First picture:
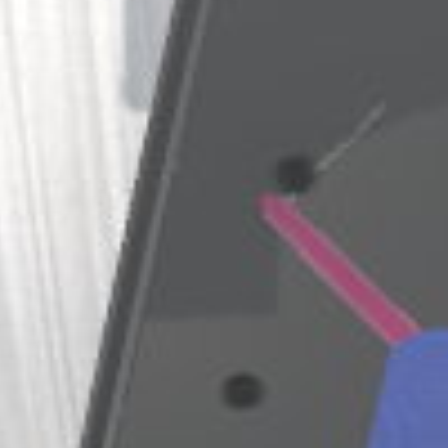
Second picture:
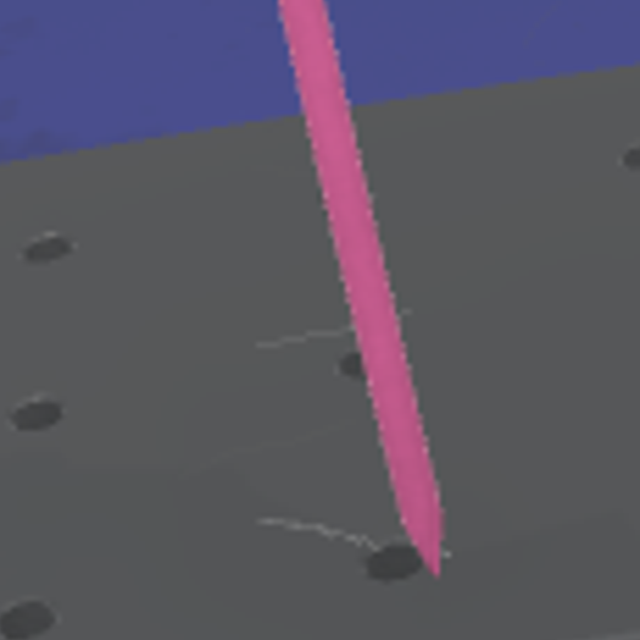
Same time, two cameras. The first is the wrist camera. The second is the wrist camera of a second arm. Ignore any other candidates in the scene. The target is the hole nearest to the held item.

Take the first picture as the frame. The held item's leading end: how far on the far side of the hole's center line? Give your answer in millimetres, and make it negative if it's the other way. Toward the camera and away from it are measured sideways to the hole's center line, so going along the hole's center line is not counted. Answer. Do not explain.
1.1
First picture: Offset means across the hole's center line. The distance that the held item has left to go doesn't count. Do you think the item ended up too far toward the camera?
No
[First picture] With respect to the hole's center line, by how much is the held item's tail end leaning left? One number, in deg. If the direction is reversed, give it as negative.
-16
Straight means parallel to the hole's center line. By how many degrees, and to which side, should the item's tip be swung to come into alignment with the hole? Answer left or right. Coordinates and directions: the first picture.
16 degrees, right
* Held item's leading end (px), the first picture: (262, 195)
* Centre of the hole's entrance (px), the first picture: (295, 175)
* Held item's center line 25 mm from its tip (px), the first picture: (379, 311)
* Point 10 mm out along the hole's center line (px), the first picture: (307, 221)
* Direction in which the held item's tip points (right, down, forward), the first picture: [-0.44, -0.21, 0.88]
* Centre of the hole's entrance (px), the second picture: (393, 558)
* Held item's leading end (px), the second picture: (435, 574)
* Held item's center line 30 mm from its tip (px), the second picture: (317, 70)
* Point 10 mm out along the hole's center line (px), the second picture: (369, 417)
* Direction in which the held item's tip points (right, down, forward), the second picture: [0.18, 0.90, 0.39]
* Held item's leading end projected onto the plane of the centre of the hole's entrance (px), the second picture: (436, 577)
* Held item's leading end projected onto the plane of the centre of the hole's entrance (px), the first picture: (262, 194)
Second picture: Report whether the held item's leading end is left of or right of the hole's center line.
Right
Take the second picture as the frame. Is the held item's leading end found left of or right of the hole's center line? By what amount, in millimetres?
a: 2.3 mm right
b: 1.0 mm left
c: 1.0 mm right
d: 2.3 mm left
a
